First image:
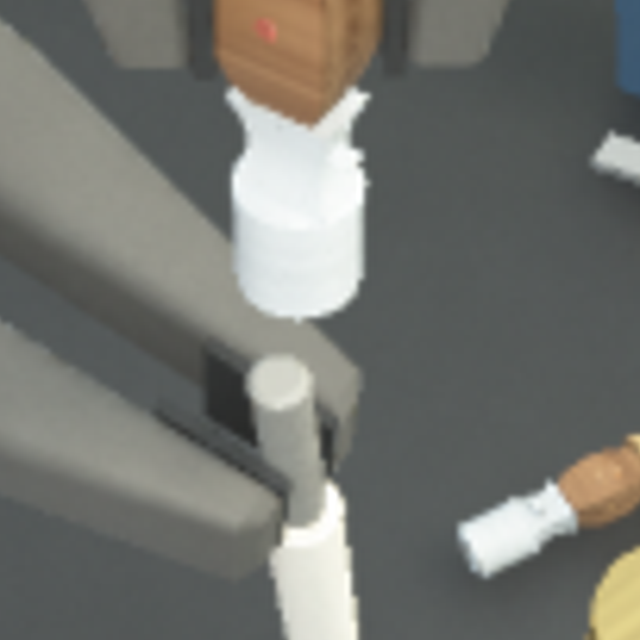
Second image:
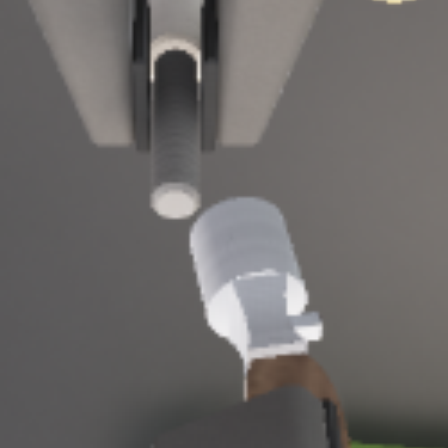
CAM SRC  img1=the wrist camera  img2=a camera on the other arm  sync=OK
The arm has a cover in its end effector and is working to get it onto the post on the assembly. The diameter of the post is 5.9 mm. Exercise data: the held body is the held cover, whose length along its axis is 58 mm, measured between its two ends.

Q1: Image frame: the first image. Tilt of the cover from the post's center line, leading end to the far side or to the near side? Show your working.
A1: If it were straight, the cover would be seen about 35° from end-on
It's seen about 42° from end-on
Its tail end leans 42 - 35 = 7° to the far side, so its leading end points to the near side
So: near side
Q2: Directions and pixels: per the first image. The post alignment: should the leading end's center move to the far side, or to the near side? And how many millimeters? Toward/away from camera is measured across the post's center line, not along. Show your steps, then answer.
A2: The first image: leading end at (298, 274), post at (277, 377)
The second image: leading end at (236, 232), post at (175, 205)
Let g be the gap along the axis, d the offset away from the first image's camera, and s the offset to the right in the first image
s ≈ 3.3 mm
In the first image it looks 9.0 mm out along the axis: 0.52 g + 0.85 d - 0.02 s = 9.0
In the second image it looks 3.1 mm out along the axis: 0.69 g - 0.48 d + 0.54 s = 3.1
Solving: g = 6.5 mm, d = 6.7 mm
So: near side, 6.7 mm
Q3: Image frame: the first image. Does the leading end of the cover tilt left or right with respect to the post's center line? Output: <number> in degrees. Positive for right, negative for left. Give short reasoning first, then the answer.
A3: Leading end at (298, 274)
20 mm back along its center line: (297, 108)
If it were straight, that would be at (278, 134)
The difference has a component of 22.7 px right
At about 12.28 px/mm, that's 22.7 / 12.28 = 1.8 mm
Its tail end leans asin(1.8 / 20) = 5° that way, so its leading end points left
So: -5
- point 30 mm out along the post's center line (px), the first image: (243, 179)
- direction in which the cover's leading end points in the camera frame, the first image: [-0.02, 0.53, 0.85]
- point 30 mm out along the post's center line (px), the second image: (175, 406)
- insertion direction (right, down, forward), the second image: [0.00, -0.84, 0.54]
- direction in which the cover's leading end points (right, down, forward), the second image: [-0.16, -0.82, 0.54]
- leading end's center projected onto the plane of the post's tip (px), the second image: (234, 192)
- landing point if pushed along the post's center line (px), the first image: (303, 313)
